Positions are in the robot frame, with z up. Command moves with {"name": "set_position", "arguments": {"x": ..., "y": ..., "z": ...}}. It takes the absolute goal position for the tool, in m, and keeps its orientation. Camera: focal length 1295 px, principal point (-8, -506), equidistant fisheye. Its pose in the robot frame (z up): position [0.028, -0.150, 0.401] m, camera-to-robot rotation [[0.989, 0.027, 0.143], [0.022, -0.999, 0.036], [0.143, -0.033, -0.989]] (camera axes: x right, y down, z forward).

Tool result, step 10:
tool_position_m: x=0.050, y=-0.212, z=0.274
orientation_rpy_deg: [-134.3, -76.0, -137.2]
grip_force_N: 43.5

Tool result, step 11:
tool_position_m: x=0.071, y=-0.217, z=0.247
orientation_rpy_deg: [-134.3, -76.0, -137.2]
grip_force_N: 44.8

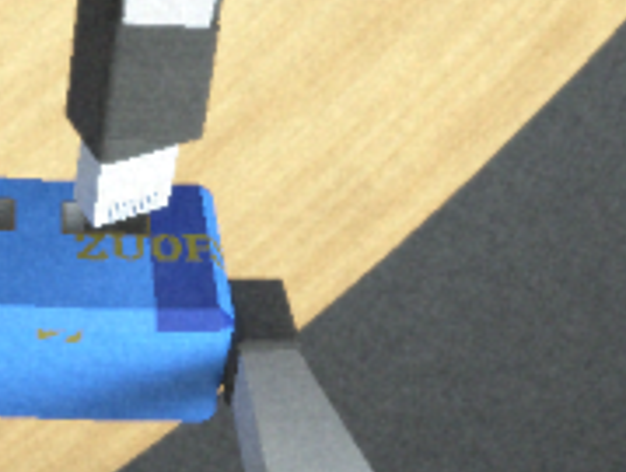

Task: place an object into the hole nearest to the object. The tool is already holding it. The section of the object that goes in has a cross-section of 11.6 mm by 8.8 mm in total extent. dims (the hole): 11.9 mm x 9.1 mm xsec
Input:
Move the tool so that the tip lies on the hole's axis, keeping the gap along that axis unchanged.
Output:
{"name": "set_position", "arguments": {"x": 0.070, "y": -0.217, "z": 0.244}}
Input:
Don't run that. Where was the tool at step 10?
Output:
x=0.050, y=-0.212, z=0.274
